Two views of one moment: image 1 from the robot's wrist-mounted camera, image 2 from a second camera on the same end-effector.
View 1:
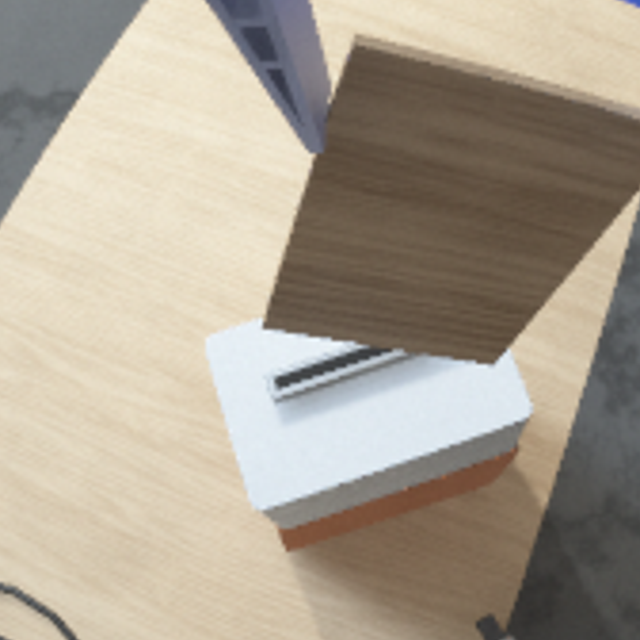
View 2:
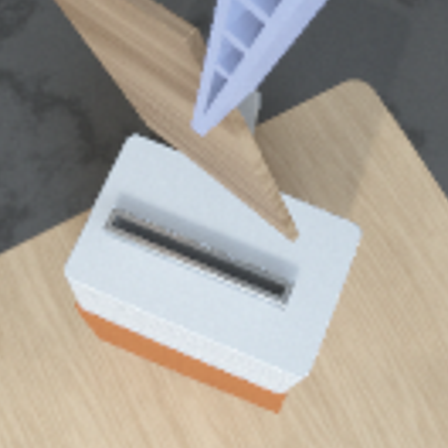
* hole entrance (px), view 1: (372, 351)
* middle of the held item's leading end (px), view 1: (380, 343)
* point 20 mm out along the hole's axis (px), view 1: (369, 329)
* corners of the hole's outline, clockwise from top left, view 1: (273, 377), (466, 313), (471, 325), (277, 390)
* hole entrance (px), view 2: (198, 255)
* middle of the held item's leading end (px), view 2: (219, 176)
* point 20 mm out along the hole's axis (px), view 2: (200, 238)
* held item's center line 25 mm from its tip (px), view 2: (194, 137)
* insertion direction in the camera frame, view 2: [0.07, 0.33, 0.94]
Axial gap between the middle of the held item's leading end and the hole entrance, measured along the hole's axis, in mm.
Unclear from this far: roughly 29 to 57 mm. A closer look would settle it.
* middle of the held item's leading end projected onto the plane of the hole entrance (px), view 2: (211, 223)
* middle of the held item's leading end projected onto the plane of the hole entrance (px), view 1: (386, 388)
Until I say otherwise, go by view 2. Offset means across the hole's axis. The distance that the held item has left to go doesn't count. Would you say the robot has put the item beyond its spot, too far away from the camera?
Yes
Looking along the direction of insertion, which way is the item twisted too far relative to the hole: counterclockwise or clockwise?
clockwise
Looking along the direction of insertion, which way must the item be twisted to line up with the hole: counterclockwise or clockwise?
counterclockwise
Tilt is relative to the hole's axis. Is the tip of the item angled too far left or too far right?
Too far right
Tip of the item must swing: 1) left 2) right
1
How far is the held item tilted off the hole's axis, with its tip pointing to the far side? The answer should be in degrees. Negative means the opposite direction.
-1
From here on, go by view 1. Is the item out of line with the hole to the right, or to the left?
right
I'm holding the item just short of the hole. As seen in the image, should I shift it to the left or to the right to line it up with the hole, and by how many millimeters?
To the left, 2.7 mm
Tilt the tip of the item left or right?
Right
